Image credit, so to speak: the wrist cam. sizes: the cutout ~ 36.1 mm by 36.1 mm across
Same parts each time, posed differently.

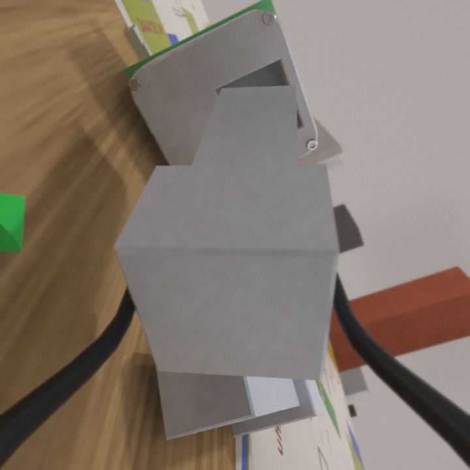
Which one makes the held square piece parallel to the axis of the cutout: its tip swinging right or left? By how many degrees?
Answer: Left, 6 degrees
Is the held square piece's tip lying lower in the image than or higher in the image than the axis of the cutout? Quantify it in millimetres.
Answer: Higher, 1.5 mm
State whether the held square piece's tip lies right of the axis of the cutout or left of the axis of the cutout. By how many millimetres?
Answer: Left, 2.1 mm
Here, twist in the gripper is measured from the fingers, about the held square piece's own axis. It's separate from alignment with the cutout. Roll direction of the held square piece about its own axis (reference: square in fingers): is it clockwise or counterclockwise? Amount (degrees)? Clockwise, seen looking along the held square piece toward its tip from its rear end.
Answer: Counterclockwise, 4 degrees
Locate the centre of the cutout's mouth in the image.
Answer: (259, 108)
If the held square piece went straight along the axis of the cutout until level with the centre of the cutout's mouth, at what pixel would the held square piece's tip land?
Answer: (256, 105)

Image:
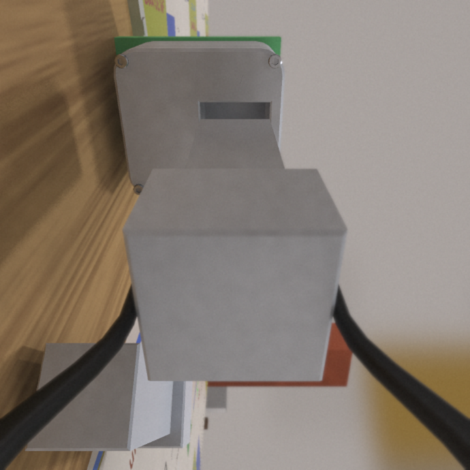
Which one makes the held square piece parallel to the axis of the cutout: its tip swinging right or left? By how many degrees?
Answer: 0 degrees
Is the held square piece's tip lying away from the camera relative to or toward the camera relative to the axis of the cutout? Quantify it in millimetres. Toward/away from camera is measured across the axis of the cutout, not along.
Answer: 0.0 mm
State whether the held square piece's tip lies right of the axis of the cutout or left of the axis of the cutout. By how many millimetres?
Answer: 0.0 mm
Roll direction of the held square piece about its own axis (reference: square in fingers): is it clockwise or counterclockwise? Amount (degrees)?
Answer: 0 degrees
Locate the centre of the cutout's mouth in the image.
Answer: (234, 137)
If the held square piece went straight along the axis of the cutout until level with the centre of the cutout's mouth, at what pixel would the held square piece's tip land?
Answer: (234, 137)

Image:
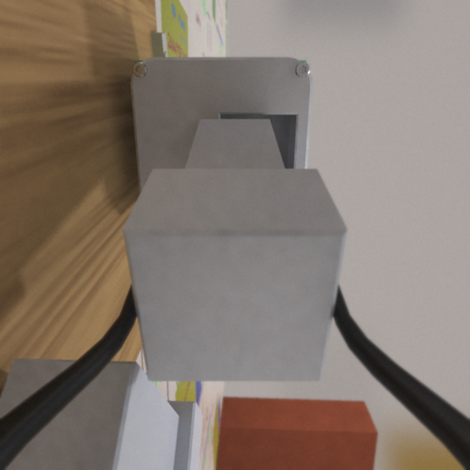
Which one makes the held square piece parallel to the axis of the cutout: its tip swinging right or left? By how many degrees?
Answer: Right, 2 degrees
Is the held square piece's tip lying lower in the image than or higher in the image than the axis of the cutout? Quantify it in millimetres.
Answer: Higher, 0.9 mm
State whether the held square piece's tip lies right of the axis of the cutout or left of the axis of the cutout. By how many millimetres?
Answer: Left, 10.9 mm
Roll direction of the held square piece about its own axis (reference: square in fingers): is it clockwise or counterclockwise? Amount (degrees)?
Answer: 0 degrees
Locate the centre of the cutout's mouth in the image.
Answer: (257, 153)
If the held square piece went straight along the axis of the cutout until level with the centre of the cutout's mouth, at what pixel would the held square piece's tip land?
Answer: (235, 151)

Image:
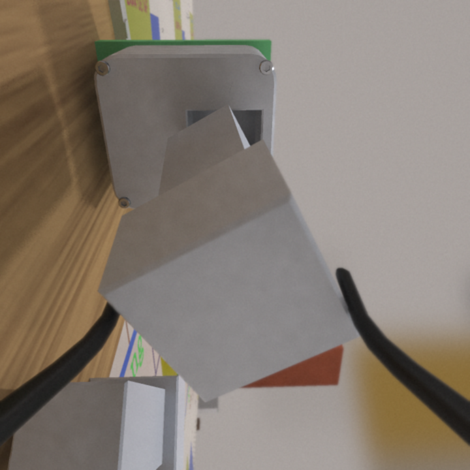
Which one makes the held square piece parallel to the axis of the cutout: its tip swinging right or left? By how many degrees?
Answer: Right, 4 degrees
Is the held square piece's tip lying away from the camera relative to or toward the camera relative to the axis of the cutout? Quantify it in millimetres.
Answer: Toward, 2.3 mm
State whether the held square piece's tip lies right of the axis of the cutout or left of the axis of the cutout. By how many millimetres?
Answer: Left, 5.2 mm
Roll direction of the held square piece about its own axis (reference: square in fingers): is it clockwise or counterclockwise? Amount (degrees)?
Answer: Counterclockwise, 28 degrees
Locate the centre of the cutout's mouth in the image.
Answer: (225, 147)
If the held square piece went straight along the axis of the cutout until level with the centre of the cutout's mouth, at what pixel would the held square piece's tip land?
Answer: (214, 142)

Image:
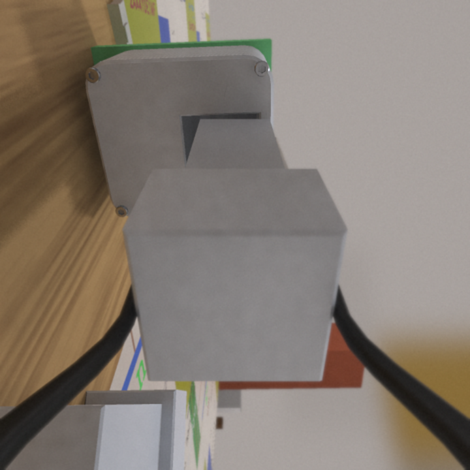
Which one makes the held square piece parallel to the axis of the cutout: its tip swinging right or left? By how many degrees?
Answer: Right, 1 degree
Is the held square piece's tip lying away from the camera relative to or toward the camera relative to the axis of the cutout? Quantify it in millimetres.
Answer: Toward, 1.7 mm
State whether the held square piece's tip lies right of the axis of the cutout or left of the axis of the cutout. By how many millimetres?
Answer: Right, 6.1 mm
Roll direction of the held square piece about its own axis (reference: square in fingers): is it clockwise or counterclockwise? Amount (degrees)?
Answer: 0 degrees
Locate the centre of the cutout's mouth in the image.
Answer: (222, 152)
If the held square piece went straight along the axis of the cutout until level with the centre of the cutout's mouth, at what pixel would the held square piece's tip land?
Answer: (235, 150)

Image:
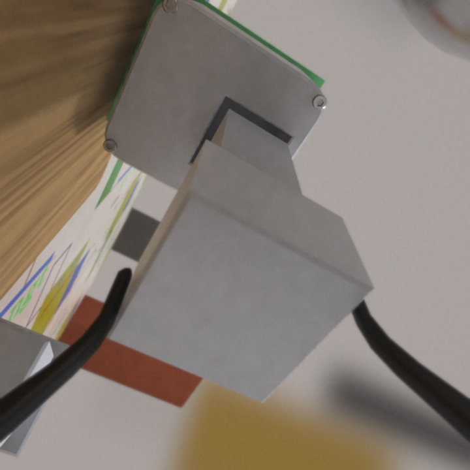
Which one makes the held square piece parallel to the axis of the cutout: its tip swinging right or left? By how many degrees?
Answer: 0 degrees
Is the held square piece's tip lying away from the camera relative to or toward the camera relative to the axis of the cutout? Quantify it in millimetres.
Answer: Away, 2.0 mm
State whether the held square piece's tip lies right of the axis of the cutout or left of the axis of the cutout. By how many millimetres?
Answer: Right, 0.9 mm
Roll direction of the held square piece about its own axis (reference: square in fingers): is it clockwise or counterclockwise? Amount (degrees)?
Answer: Clockwise, 30 degrees
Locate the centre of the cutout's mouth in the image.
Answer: (239, 150)
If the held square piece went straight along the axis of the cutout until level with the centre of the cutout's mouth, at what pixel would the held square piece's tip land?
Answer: (241, 154)

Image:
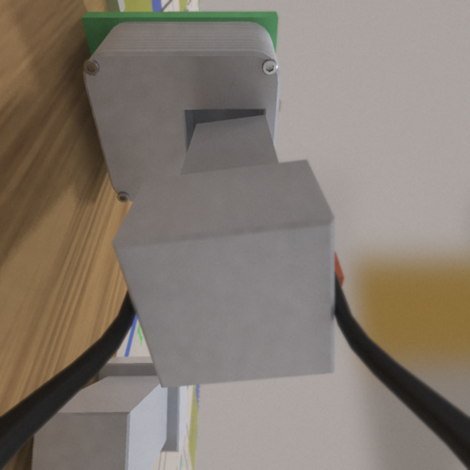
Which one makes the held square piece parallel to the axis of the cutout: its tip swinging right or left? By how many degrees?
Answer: Left, 1 degree
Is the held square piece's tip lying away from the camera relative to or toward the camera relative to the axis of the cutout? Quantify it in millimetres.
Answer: Away, 1.3 mm
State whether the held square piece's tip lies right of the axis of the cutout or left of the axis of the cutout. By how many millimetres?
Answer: Right, 4.9 mm
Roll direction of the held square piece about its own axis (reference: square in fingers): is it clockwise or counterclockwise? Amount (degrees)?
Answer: Counterclockwise, 7 degrees
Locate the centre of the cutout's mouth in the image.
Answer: (224, 145)
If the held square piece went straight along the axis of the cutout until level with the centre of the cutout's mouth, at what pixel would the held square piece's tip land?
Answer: (235, 148)

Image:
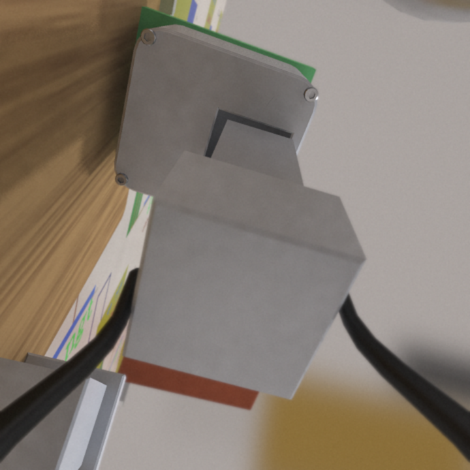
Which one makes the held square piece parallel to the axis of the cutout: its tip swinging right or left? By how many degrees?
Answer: Left, 3 degrees
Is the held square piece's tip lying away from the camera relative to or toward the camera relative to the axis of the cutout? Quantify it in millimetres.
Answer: Away, 1.0 mm
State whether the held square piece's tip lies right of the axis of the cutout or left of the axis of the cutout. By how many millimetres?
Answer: Right, 3.5 mm
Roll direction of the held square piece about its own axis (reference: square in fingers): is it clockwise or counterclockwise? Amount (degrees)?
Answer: Clockwise, 16 degrees
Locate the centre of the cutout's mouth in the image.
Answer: (243, 157)
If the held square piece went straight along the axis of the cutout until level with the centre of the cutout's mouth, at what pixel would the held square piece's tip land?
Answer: (250, 159)
